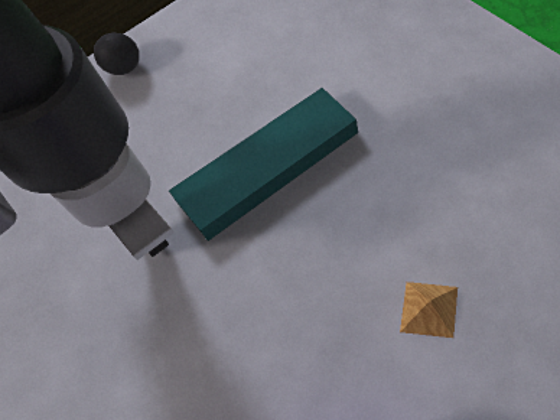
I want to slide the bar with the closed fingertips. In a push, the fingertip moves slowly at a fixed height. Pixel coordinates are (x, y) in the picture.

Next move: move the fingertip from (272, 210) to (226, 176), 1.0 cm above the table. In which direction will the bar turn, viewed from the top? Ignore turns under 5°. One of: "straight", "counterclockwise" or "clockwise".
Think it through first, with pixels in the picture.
In the picture, it goes mostly left.
The center of mass is at (268, 160).
The push's line passes below the center of mass.
Pushing left, below the center of mass, turns it clockwise.
Answer: clockwise
